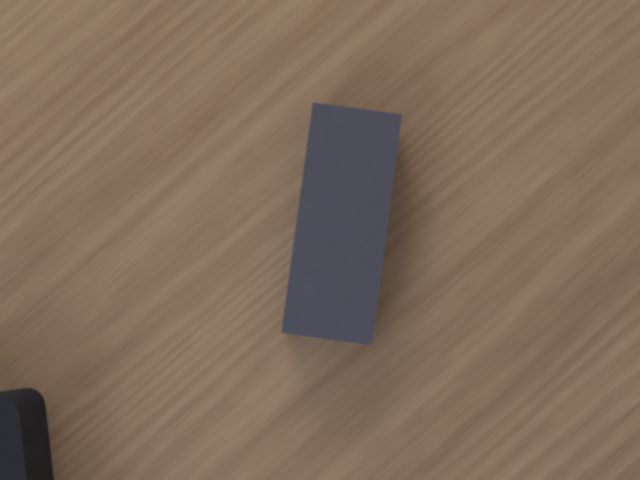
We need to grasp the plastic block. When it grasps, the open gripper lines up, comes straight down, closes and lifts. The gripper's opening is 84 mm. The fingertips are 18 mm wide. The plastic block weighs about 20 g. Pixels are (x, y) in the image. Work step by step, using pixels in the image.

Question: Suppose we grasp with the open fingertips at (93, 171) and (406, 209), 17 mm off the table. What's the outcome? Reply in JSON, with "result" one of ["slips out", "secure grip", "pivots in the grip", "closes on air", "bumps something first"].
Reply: Way in: clear.
Between the pads: nothing. They close 3 mm short of it.
Answer: {"result": "closes on air"}
